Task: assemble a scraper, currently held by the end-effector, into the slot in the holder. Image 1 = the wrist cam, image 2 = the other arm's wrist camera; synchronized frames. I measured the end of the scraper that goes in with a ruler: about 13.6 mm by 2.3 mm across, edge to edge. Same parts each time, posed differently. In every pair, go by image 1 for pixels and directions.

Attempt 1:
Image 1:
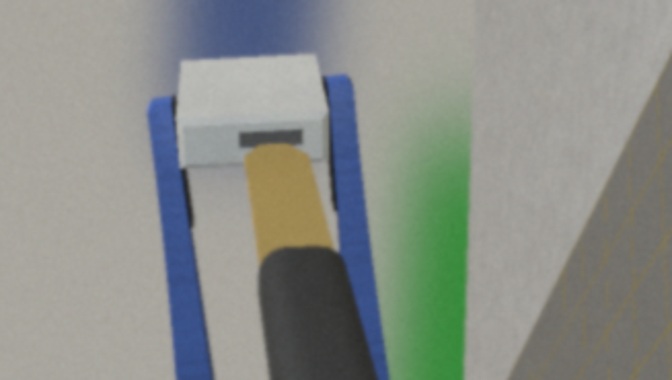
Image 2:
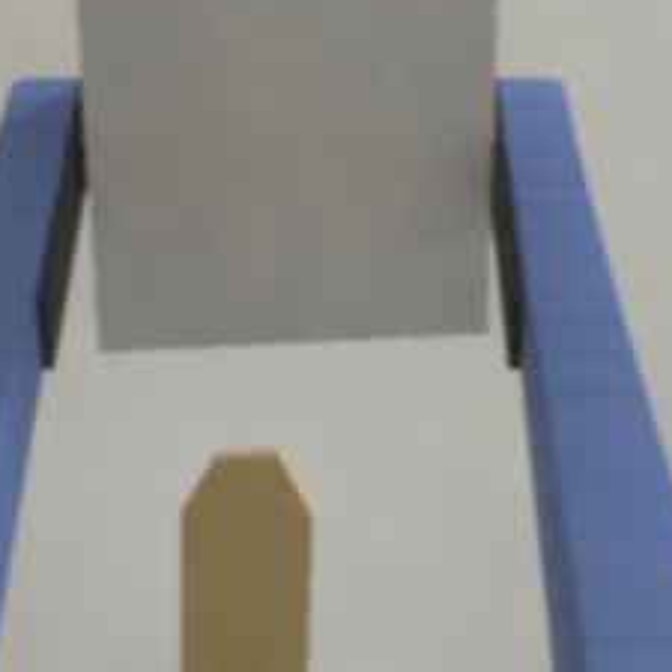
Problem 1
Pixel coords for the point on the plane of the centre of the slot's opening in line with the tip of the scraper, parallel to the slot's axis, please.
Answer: [270, 113]

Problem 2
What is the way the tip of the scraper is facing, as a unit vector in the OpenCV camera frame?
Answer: [-0.04, -0.55, 0.83]

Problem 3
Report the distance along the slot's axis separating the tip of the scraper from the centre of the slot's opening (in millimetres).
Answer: 21.8

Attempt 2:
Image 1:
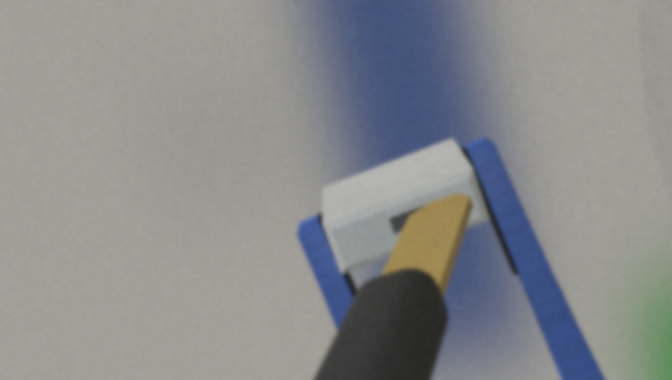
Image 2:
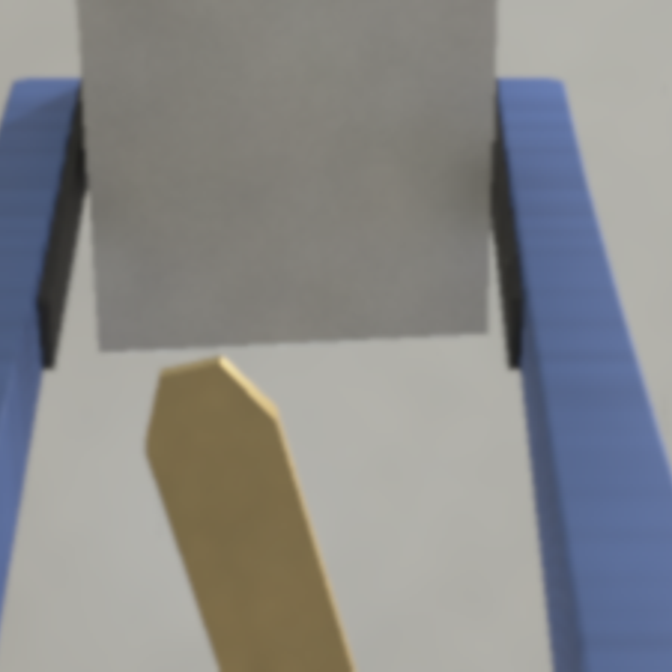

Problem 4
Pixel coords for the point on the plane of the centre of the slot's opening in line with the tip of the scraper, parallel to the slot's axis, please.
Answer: [441, 192]

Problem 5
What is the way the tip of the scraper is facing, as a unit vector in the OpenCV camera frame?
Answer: [0.28, -0.45, 0.85]

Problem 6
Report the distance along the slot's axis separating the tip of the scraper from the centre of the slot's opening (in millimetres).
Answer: 8.2
